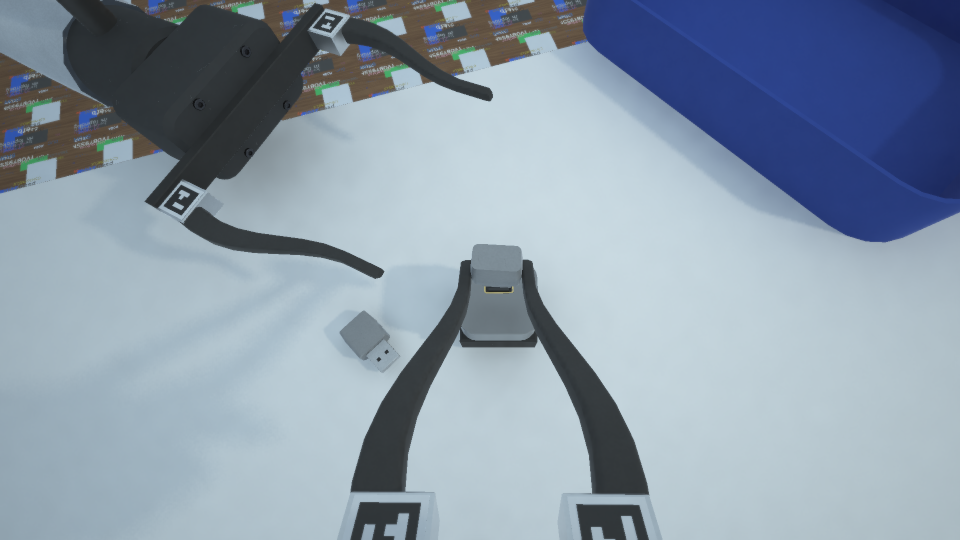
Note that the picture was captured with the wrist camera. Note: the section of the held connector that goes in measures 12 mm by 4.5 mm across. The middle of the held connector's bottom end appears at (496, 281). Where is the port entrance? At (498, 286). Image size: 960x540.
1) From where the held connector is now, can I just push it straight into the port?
Not yet. Twist the held connector 4 degrees counterclockwise, as seen from its rear end. Move the held connector 0.9 mm right and 4.5 mm away from the camera. Then guide it straight in.
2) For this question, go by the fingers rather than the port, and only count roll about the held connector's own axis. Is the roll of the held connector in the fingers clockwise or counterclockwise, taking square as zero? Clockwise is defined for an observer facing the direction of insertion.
clockwise
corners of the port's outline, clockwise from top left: (485, 282), (512, 281), (512, 291), (485, 292)
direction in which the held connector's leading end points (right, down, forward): [0.03, 0.31, 0.95]
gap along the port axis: 21.4 mm
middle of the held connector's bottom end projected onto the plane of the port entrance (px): (496, 296)
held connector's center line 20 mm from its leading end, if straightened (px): (496, 265)
